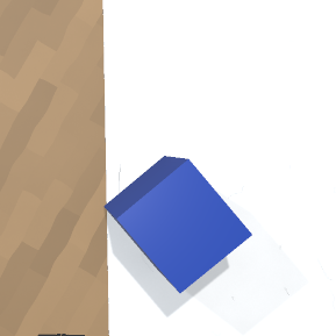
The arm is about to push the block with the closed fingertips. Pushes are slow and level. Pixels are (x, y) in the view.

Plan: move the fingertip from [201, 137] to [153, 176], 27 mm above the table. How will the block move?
It slides, and turns counterclockwise by about 35° (seen from above).
